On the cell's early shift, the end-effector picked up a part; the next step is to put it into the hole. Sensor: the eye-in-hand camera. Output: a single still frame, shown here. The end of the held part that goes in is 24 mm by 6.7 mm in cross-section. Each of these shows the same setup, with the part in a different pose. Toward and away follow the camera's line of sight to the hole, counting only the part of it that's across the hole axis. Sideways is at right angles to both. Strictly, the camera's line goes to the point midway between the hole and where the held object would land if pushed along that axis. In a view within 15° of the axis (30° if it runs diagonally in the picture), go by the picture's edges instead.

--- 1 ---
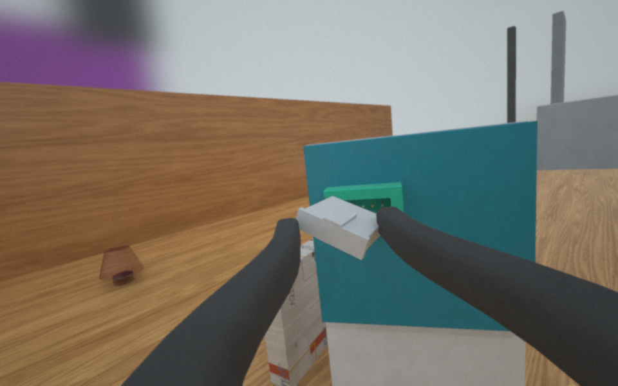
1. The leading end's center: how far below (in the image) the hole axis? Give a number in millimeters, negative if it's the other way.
-0.7
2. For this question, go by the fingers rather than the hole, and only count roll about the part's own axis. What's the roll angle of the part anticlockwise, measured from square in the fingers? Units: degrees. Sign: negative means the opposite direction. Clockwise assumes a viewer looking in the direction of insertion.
-21.8
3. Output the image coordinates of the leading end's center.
(356, 213)

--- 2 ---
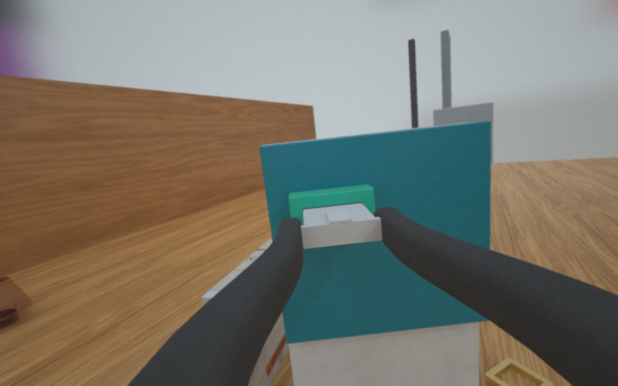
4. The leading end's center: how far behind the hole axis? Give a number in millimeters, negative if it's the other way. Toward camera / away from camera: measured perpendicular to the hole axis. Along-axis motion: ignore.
0.0
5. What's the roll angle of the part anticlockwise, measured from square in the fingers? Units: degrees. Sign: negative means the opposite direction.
0.0
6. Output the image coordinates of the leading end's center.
(333, 214)

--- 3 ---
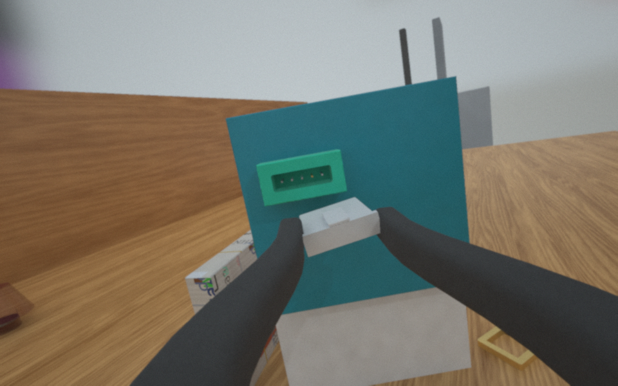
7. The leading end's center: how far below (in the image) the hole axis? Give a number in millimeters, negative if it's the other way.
13.8
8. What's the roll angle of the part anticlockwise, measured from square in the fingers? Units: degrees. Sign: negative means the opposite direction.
11.2
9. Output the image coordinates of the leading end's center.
(329, 213)

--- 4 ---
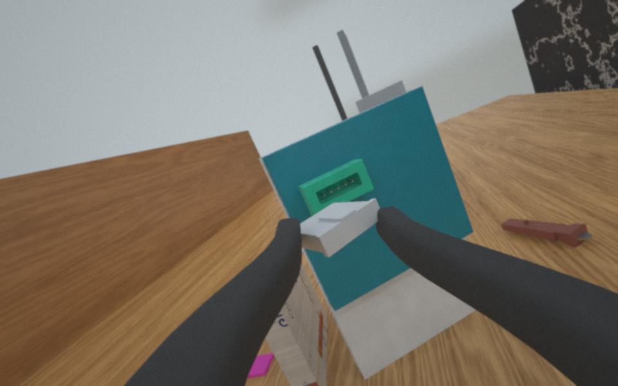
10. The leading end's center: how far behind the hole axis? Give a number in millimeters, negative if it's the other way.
-13.8
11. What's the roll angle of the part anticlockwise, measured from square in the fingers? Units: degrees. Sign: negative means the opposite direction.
21.1
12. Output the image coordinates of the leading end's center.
(315, 223)

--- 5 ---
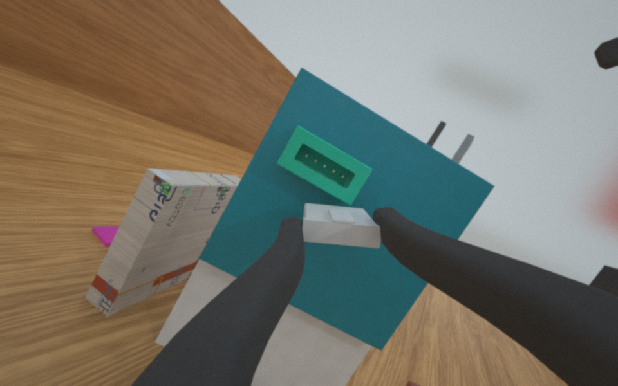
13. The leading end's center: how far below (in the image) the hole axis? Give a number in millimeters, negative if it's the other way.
19.0
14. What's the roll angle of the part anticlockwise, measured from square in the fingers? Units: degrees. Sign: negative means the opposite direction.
-12.3
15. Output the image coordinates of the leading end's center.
(333, 213)

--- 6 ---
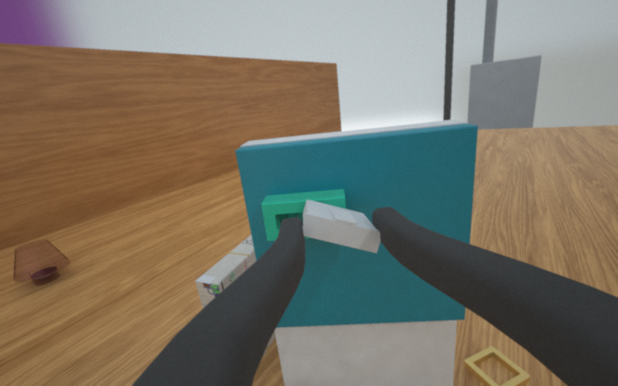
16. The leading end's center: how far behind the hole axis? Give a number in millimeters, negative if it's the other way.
-4.3
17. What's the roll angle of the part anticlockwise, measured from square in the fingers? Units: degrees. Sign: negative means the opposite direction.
-20.7
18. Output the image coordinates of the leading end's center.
(333, 214)

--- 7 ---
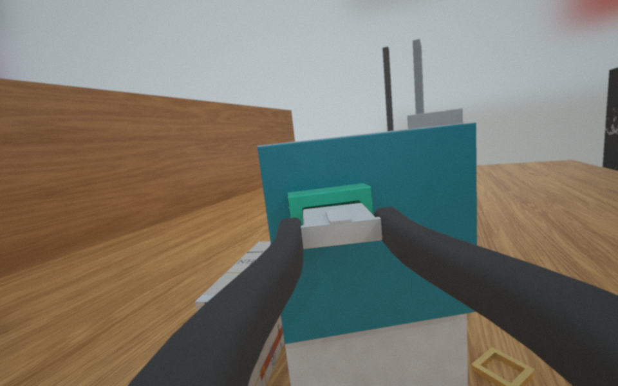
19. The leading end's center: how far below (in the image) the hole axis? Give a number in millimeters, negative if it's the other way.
0.1
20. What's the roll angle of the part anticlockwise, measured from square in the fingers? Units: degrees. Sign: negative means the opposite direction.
0.0
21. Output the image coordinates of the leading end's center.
(333, 214)

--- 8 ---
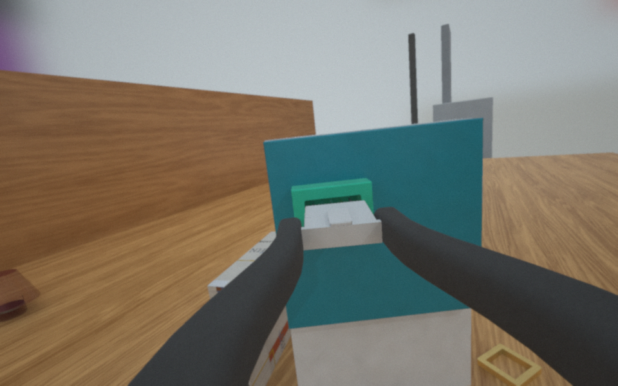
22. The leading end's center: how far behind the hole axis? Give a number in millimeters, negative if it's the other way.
0.2
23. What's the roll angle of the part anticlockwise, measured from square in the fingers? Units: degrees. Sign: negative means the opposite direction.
0.1
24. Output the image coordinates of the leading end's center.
(335, 211)
